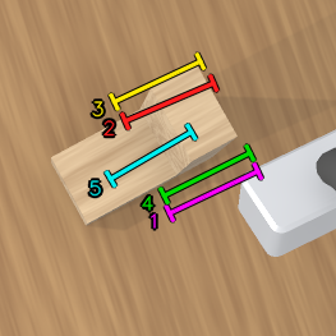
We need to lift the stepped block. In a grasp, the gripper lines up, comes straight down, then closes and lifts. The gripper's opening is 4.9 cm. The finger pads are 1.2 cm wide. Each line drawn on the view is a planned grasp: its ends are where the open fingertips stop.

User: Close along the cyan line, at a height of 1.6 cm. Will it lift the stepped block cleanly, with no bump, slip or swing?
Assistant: No.
